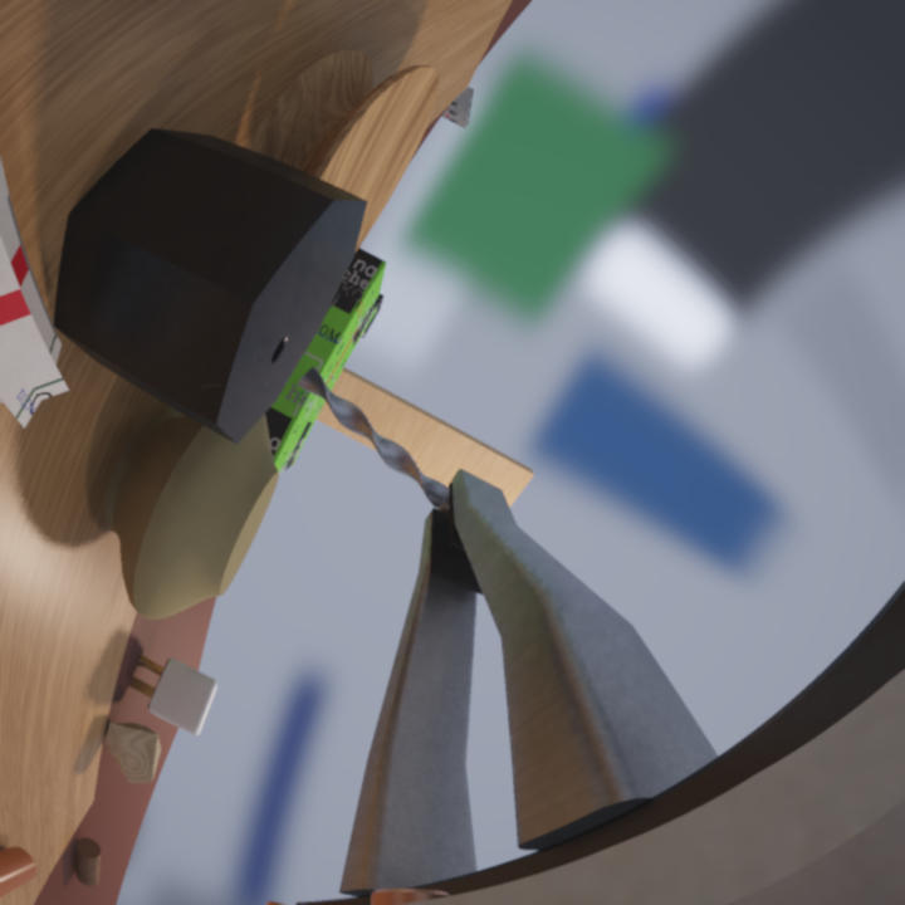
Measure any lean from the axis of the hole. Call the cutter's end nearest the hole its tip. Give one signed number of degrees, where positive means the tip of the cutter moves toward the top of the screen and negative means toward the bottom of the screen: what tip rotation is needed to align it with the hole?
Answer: -14

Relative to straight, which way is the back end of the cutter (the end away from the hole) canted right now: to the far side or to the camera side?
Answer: Camera side

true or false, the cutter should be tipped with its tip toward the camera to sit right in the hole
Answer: true

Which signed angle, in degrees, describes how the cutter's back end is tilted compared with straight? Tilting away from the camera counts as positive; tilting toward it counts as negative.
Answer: -4°

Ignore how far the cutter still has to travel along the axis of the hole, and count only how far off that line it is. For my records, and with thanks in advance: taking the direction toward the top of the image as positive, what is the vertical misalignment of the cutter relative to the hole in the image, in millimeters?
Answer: -2.2 mm

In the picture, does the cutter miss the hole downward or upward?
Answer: It misses downward in the picture.

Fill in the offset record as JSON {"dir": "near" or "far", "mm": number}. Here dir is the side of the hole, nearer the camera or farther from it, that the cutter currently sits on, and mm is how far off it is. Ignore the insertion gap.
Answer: {"dir": "far", "mm": 5.2}

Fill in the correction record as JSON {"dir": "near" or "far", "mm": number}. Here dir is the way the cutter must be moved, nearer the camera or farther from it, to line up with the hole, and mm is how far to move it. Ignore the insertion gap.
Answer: {"dir": "near", "mm": 5.2}
